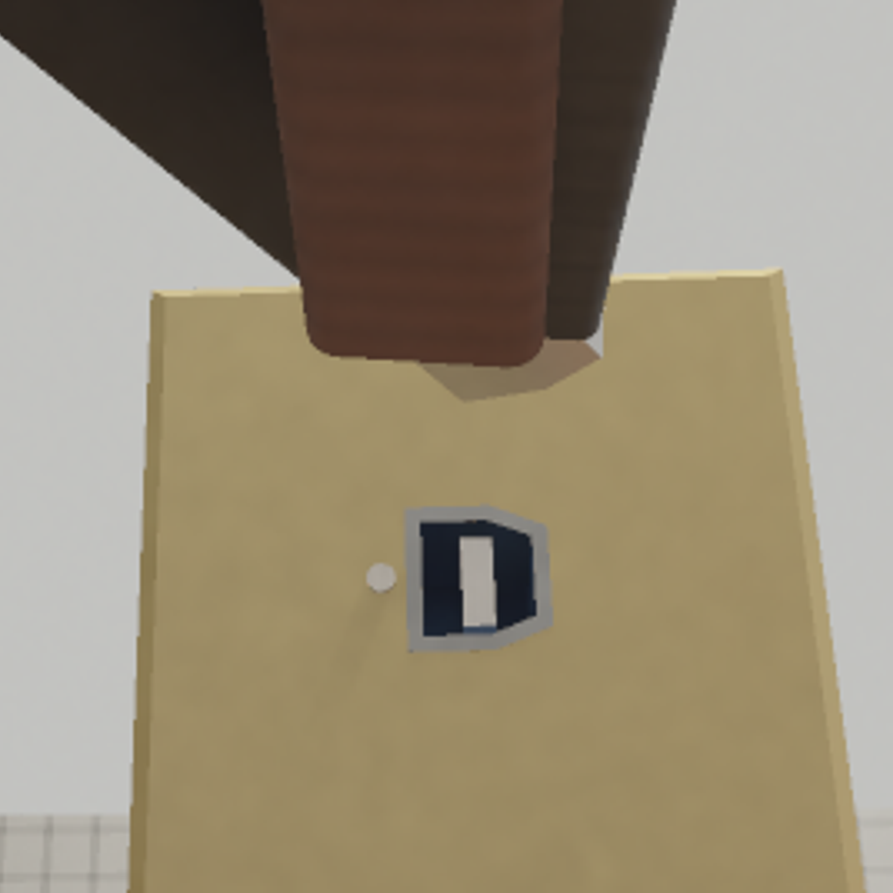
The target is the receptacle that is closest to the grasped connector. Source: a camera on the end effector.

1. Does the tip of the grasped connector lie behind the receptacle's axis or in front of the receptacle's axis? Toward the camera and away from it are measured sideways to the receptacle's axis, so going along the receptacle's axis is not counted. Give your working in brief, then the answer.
Tip at (537, 318), receptacle at (477, 576)
Gap along the axis ≈ 46.6 mm
Pushed straight in, it lands at (520, 654)
Its miss has a component of 76.0 px toward the viewer
Scale that way ≈ 13.97 px/mm
Offset = 76.0 / 13.97 = 5.4 mm
So: In front
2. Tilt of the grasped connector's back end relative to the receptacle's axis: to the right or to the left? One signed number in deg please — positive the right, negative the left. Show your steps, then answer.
Tip at (537, 318)
20 mm back along its center line: (324, 120)
If it were straight, that would be at (549, 80)
The difference has a component of 224.6 px to the left
At about 24.29 px/mm, that's 224.6 / 24.29 = 9.2 mm
Its back end leans asin(9.2 / 20) = 27° that way, so its tip points to the right
So: -27
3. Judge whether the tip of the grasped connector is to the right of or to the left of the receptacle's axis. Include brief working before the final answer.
Tip at (537, 318), receptacle at (477, 576)
Gap along the axis ≈ 46.6 mm
Pushed straight in, it lands at (520, 654)
Its miss has a component of 44.2 px to the right
Scale that way ≈ 14.85 px/mm
Offset = 44.2 / 14.85 = 3.0 mm
So: Right
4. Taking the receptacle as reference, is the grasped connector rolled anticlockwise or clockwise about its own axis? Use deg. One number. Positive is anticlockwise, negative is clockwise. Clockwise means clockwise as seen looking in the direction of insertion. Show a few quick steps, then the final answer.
Across its tip, its midline runs from (470, 330) to (606, 306)
Matched to the receptacle, that would run from (470, 337) to (606, 299)
So it's rolled about 6° clockwise
So: -6
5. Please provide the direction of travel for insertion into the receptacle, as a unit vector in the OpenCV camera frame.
[0.07, 0.51, 0.86]
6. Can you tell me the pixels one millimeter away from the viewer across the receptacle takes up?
13.7
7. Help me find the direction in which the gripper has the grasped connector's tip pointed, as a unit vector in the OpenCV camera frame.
[0.52, 0.44, 0.73]
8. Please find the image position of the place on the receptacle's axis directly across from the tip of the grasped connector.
(479, 221)
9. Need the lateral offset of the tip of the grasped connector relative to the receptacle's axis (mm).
6.2
